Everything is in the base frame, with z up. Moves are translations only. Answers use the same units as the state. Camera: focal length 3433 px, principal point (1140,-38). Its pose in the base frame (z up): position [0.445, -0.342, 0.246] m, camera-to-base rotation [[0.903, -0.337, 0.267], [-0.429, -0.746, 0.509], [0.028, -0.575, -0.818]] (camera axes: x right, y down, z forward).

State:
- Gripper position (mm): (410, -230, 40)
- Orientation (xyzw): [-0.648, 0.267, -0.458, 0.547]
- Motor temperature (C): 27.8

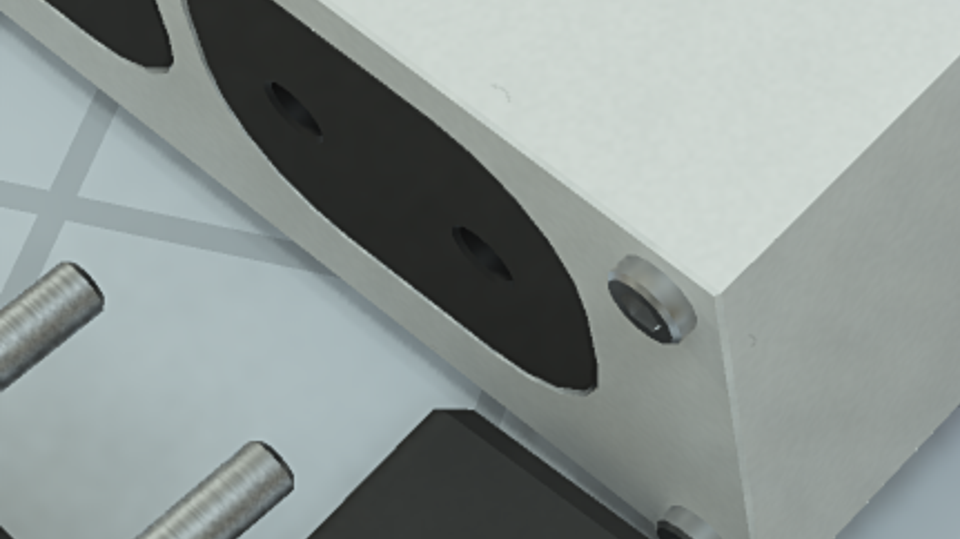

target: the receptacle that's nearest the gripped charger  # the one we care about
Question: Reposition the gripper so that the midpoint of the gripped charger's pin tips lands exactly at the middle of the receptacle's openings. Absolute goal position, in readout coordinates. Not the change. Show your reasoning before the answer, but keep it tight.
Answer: Now at (410, -230, 40)
Move by (17, 11, -5)
x: 410 + 17 = 427
y: -230 + 11 = -219
z: 40 - 5 = 35
Answer: (427, -219, 35)

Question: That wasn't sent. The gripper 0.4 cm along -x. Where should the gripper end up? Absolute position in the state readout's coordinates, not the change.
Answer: (406, -230, 40)

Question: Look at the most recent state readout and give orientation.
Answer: [-0.648, 0.267, -0.458, 0.547]
